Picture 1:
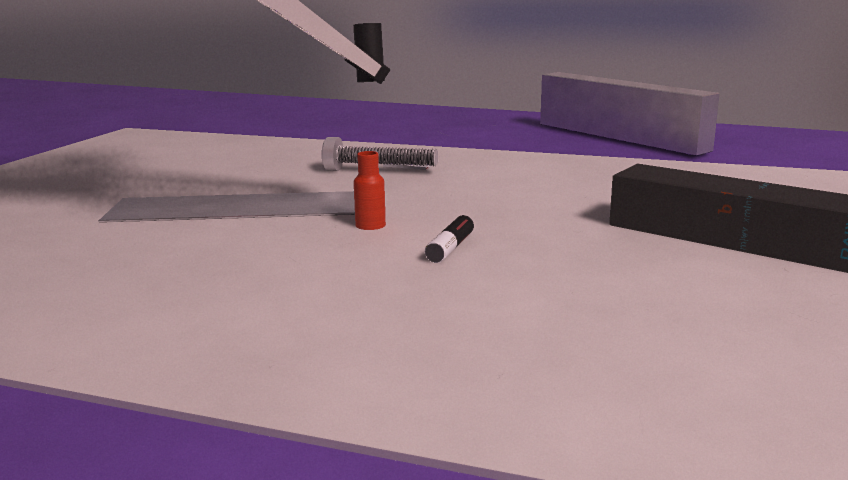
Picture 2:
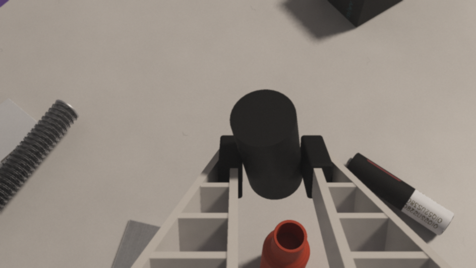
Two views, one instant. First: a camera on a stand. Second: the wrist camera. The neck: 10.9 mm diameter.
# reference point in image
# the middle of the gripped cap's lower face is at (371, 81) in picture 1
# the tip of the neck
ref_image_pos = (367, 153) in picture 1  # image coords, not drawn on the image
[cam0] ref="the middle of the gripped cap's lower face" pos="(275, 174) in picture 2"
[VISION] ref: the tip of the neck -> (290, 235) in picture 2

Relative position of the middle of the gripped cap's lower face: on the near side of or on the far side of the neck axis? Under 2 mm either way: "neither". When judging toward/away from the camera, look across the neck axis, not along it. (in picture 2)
far side

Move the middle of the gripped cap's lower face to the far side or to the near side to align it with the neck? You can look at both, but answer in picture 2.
near side

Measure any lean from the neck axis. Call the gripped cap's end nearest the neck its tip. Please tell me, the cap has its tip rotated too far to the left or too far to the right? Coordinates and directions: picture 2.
Too far to the right.

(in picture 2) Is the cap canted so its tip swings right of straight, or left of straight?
Right

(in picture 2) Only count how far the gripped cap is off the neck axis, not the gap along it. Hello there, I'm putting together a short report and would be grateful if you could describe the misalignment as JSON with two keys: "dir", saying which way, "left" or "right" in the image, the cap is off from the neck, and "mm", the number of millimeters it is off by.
{"dir": "left", "mm": 7.8}

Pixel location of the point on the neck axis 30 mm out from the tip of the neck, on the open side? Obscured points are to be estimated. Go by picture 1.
(365, 95)

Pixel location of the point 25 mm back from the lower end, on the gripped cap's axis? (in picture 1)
(367, 31)

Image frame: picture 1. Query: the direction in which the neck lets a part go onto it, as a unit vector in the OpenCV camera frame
[0.01, 0.94, 0.34]

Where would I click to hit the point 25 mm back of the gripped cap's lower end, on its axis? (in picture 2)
(264, 126)

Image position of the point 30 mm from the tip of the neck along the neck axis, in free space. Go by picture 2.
(300, 199)

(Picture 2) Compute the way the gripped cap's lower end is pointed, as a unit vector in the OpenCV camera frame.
[0.15, 0.49, 0.86]

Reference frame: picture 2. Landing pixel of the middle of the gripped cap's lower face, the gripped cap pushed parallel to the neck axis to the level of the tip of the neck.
(268, 221)

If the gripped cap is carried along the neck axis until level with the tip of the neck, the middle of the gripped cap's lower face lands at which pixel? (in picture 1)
(373, 149)

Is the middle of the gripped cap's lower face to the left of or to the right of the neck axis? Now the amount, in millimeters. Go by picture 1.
right, 3.1 mm

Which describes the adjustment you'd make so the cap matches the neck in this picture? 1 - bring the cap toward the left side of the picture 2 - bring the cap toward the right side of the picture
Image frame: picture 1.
1
